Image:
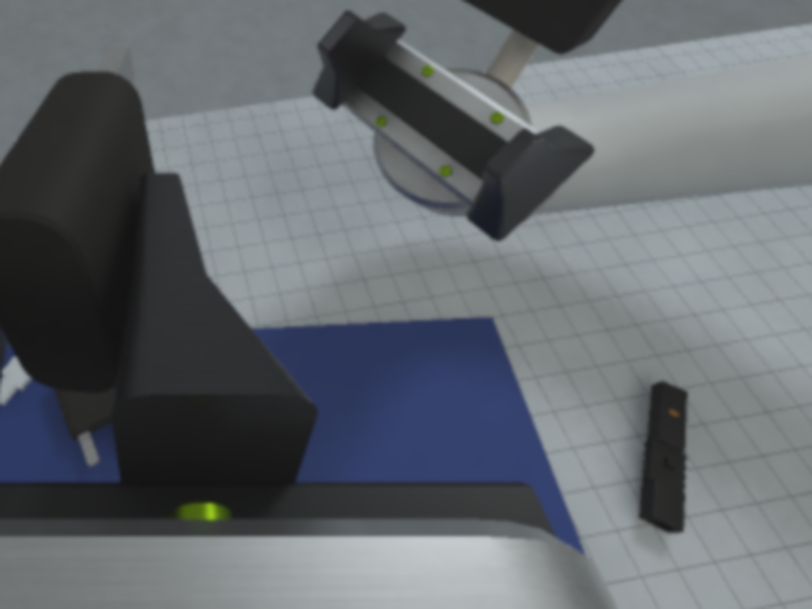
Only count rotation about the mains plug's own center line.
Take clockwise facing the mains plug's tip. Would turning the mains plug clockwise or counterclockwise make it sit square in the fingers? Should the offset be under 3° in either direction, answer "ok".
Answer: counterclockwise
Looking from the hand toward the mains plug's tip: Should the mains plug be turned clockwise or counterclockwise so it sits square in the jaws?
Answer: clockwise
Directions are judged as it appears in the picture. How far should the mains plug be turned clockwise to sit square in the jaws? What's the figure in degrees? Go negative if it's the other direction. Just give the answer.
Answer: 7.9
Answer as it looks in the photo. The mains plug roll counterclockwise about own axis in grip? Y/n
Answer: yes
